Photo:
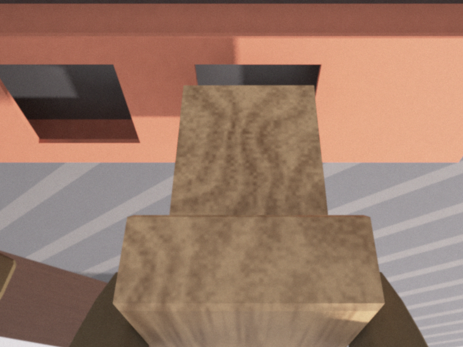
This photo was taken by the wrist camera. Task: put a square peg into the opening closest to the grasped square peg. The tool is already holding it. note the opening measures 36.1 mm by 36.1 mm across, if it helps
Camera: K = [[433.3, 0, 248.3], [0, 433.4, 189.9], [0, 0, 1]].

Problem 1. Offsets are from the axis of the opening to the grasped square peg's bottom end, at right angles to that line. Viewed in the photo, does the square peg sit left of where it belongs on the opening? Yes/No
Yes
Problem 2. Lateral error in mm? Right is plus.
-2.5 mm
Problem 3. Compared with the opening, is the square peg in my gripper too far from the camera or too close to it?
It's too close to the camera.
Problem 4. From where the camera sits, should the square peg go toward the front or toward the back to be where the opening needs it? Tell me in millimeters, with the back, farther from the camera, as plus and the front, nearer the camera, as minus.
+7.7 mm
